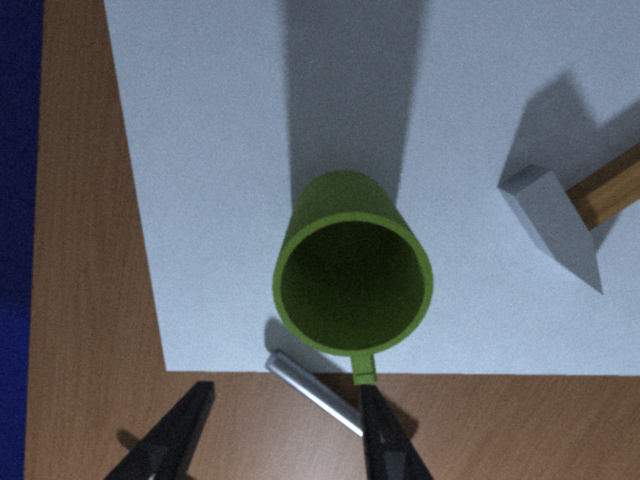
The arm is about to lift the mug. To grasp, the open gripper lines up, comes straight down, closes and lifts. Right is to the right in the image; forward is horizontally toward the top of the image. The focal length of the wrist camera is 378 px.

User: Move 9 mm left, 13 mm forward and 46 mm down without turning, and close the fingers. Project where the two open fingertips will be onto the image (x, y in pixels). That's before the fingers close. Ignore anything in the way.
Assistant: (220, 287) and (329, 289)

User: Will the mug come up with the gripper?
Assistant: No
